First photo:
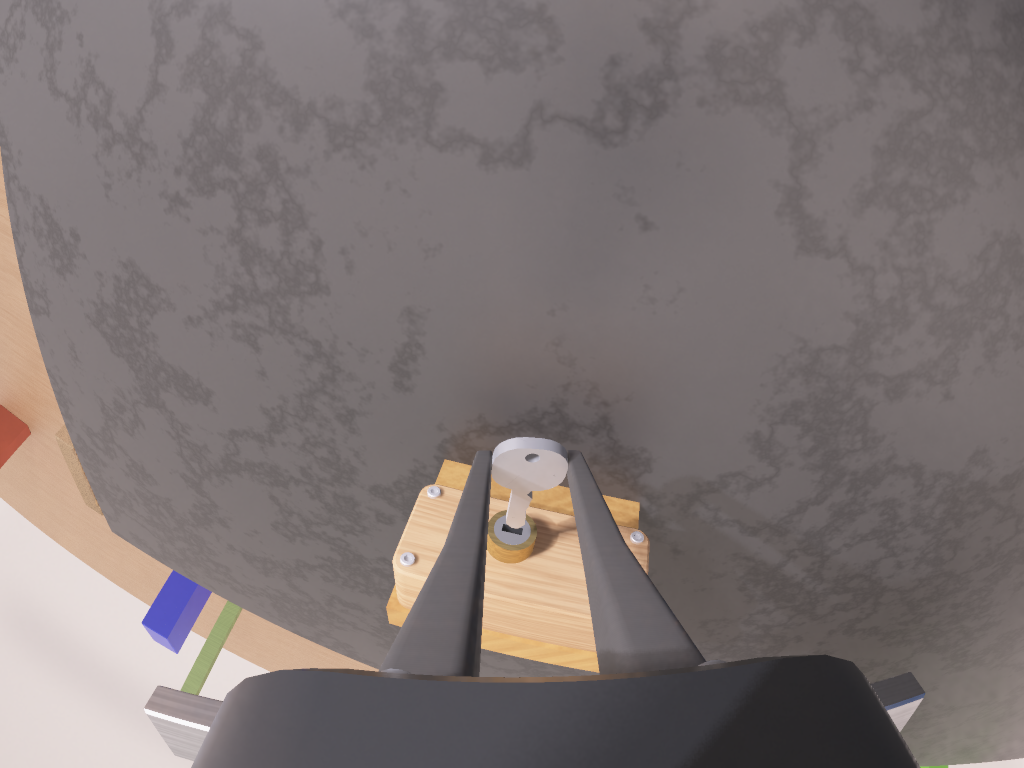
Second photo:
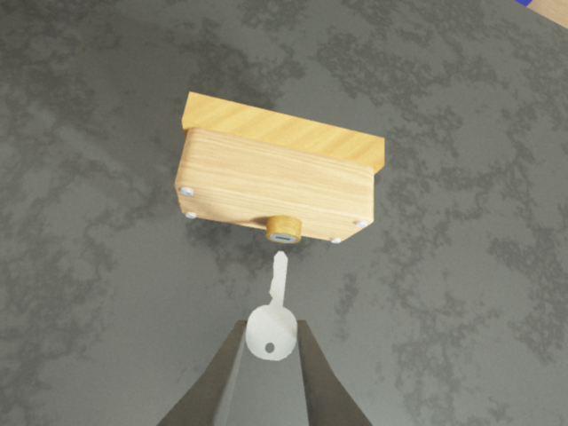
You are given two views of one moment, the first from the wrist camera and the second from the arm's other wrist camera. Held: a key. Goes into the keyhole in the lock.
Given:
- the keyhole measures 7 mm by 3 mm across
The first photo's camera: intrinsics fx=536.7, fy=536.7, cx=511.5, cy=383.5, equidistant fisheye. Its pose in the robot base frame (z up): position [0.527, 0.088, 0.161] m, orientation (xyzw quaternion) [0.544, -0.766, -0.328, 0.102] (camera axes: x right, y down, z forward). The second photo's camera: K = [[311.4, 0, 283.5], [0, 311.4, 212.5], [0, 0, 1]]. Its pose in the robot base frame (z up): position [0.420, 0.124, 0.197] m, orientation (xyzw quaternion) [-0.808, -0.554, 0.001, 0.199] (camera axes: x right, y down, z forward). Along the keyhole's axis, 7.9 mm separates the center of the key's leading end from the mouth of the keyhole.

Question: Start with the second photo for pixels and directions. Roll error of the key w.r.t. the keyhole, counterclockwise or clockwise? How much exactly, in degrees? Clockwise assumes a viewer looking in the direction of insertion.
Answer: counterclockwise, 12°

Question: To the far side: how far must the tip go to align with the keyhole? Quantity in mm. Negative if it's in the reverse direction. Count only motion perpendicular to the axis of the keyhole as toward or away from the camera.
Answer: 3

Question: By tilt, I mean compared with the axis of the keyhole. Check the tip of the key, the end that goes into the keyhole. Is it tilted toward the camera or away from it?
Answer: Away from it

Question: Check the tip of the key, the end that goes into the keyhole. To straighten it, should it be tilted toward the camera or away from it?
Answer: Toward the camera
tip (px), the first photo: (515, 524)
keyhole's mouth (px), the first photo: (512, 529)
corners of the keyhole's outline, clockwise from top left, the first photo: (503, 523), (523, 528), (521, 535), (501, 530)
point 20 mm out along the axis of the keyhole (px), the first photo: (519, 494)
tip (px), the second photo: (280, 252)
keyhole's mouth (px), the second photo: (282, 238)
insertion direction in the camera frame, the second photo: [0.11, -0.93, 0.35]
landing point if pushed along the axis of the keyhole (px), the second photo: (282, 236)
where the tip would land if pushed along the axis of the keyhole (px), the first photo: (512, 537)
